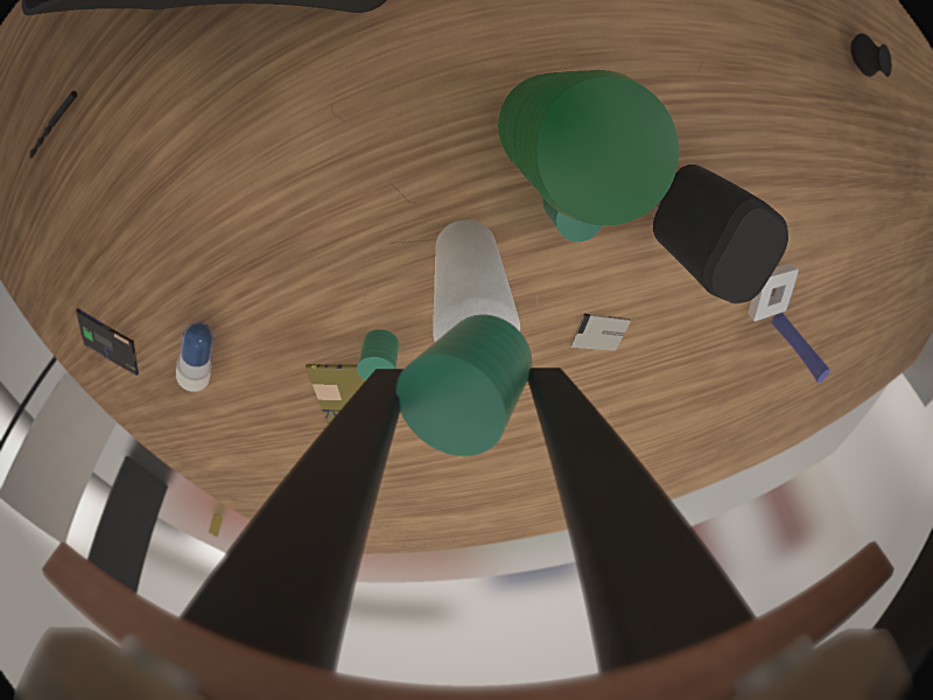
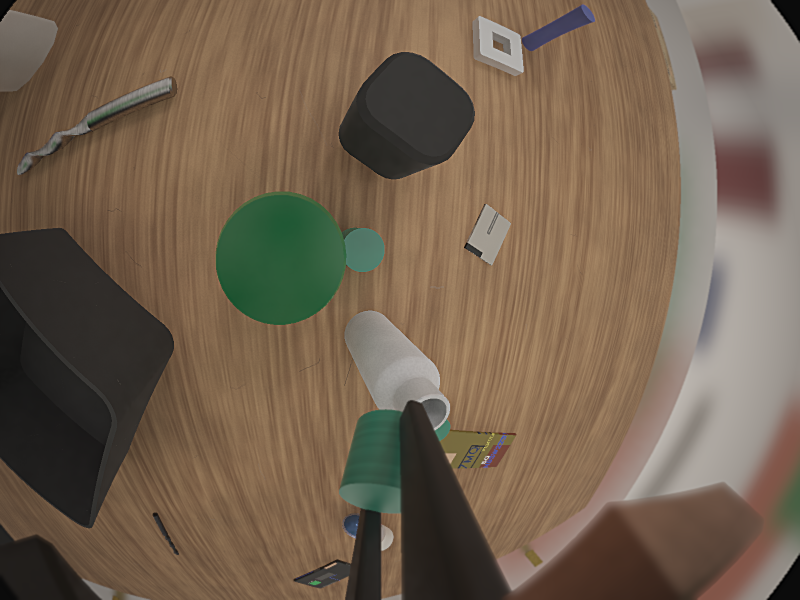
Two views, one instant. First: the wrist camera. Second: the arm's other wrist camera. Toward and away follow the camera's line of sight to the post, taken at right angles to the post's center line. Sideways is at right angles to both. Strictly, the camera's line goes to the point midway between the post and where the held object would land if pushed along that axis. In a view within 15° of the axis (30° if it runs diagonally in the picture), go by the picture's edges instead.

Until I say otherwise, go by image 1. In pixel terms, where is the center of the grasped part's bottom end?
[487, 358]
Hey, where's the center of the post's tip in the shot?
[482, 378]
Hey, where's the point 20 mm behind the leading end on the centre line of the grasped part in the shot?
[452, 403]
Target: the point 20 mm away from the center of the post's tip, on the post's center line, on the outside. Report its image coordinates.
[489, 438]
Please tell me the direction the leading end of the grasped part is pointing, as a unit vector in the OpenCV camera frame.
[0.37, -0.37, 0.85]
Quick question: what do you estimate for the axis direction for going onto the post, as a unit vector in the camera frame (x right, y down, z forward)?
[-0.04, -0.67, 0.74]
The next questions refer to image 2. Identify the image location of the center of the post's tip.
[428, 415]
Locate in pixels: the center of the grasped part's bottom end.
[391, 430]
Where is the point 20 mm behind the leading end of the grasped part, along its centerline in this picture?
[381, 492]
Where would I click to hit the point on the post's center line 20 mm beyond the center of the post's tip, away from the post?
[456, 452]
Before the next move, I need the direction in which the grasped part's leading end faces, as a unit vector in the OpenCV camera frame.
[0.12, -0.50, 0.86]
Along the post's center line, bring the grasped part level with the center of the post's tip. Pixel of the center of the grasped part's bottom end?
[381, 411]
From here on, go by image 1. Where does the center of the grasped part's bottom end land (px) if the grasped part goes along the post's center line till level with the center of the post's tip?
[483, 330]
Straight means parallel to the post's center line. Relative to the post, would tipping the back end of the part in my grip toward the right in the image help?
Yes
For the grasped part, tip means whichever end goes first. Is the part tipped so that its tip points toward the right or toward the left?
Its tip points toward the right.
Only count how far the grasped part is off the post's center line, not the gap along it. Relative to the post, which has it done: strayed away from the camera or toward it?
toward
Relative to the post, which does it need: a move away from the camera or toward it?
away
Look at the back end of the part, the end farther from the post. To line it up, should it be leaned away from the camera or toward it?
Away
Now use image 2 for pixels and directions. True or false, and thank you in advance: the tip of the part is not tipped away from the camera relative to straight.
True
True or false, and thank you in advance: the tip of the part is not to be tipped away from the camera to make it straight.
False
